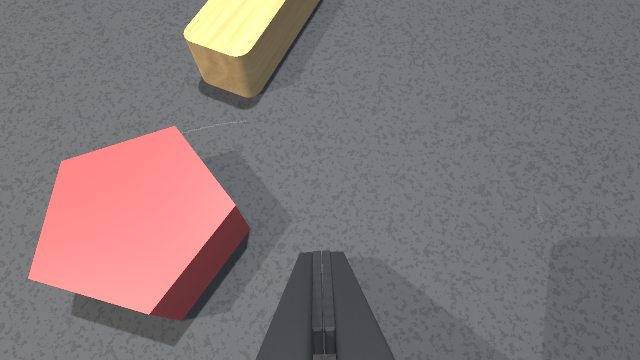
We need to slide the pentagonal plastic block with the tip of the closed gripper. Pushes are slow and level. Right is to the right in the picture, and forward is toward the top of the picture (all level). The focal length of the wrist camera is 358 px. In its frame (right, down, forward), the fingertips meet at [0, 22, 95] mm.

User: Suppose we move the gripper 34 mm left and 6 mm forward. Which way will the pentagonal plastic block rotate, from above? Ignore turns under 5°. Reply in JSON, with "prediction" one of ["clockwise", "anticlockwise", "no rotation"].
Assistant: {"prediction": "no rotation"}
